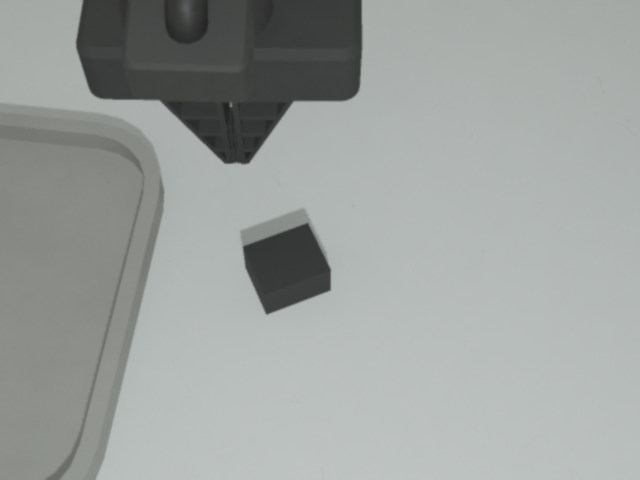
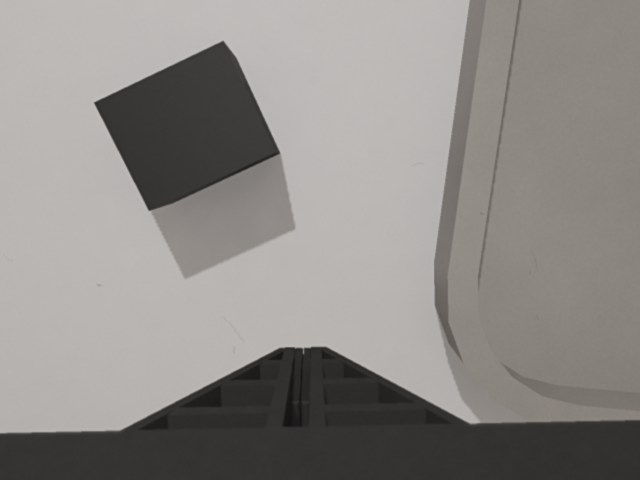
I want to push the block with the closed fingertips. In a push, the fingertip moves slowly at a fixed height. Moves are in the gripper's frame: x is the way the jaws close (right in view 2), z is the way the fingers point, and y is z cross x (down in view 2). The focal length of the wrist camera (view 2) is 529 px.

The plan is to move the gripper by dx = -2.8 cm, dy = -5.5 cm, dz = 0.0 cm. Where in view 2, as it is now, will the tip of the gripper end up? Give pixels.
[182, 149]

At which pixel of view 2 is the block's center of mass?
[195, 130]

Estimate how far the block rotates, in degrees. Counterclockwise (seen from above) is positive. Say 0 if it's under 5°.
-24
